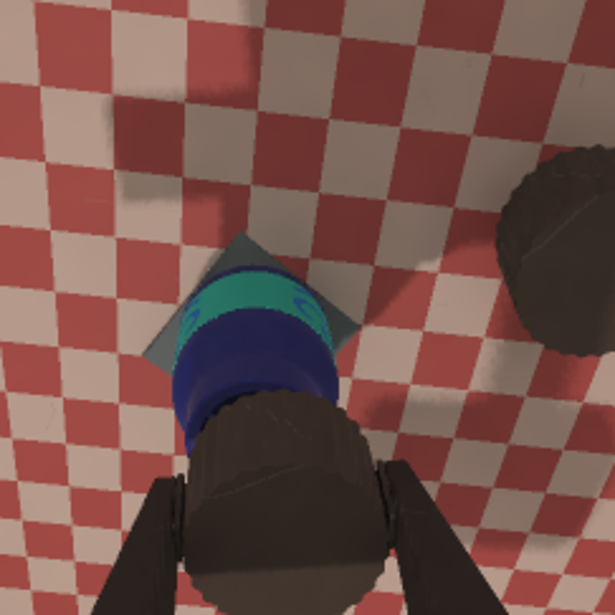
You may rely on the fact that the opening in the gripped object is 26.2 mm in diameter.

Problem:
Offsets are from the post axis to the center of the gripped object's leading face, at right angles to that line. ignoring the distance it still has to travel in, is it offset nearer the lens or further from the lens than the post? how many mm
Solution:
further from the lens, 0.9 mm

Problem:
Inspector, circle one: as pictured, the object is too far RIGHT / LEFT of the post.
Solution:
Right
